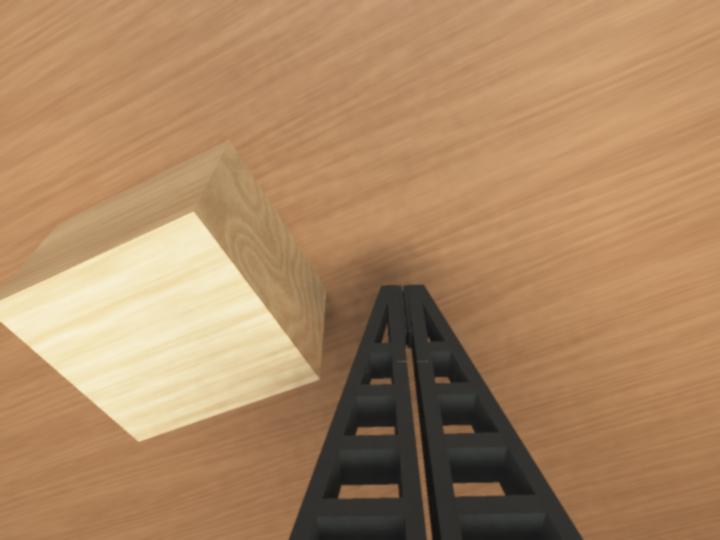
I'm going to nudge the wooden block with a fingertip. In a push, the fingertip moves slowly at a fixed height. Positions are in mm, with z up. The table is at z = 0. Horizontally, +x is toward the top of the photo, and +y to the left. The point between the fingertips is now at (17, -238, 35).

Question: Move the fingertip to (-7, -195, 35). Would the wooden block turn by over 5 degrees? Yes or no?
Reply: Yes

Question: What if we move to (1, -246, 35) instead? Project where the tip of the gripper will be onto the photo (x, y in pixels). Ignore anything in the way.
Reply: (427, 335)

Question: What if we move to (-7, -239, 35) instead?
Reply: (403, 358)
